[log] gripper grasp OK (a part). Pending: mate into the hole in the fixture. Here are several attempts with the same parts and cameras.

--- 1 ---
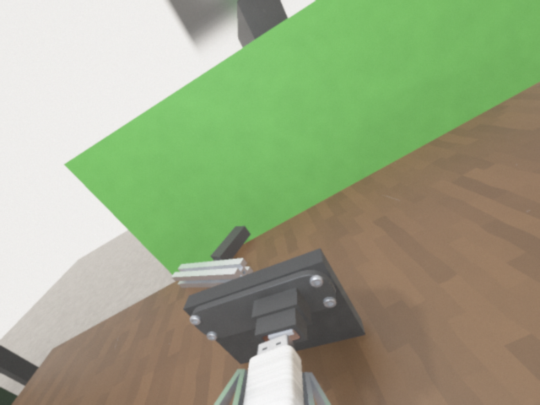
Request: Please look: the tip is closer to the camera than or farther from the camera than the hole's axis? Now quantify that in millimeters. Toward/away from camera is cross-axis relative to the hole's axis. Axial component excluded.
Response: 0.6 mm farther

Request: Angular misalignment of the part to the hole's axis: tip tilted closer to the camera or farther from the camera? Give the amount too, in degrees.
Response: 11 degrees farther

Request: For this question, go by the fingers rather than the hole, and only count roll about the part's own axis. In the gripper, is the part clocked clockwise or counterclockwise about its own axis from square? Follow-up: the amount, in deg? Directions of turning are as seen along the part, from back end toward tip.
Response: 30 degrees counterclockwise
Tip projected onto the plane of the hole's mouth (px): (276, 337)
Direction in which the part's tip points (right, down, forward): [0.06, -0.33, 0.94]

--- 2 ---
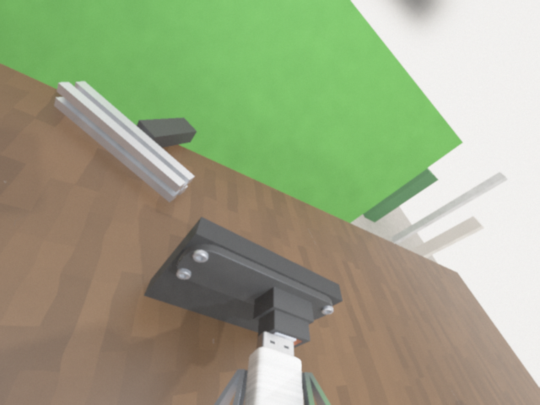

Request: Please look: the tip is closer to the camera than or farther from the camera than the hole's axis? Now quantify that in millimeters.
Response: 3.6 mm closer

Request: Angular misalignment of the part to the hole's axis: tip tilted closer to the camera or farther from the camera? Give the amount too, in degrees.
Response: 8 degrees farther

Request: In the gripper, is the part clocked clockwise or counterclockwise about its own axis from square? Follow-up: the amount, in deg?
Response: 30 degrees clockwise
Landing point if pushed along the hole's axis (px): (275, 336)
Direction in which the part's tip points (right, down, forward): [0.04, -0.54, 0.84]

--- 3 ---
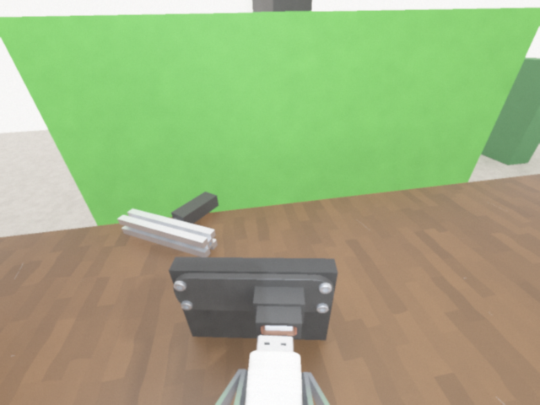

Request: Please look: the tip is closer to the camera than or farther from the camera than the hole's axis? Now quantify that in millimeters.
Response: 1.7 mm closer

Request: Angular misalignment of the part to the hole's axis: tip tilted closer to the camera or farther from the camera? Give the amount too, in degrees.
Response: 0 degrees

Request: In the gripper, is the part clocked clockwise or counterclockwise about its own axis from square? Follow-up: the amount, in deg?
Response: 0 degrees
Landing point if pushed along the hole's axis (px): (275, 328)
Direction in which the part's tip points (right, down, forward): [0.04, -0.54, 0.84]

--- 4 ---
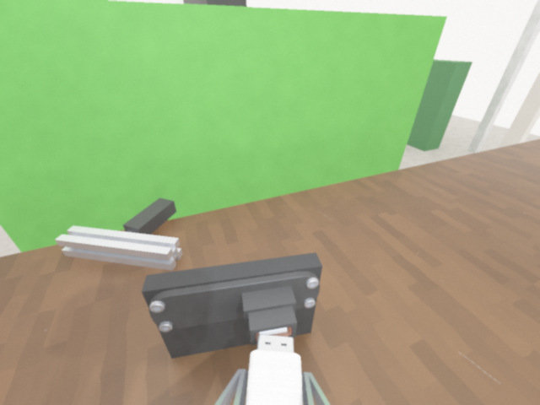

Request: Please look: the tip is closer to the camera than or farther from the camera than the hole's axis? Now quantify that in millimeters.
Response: 0.3 mm farther

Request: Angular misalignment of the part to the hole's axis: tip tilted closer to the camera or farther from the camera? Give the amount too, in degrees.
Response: 2 degrees farther

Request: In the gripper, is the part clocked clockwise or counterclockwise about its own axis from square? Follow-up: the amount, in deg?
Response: 5 degrees clockwise
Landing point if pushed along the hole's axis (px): (274, 334)
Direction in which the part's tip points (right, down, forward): [0.04, -0.54, 0.84]
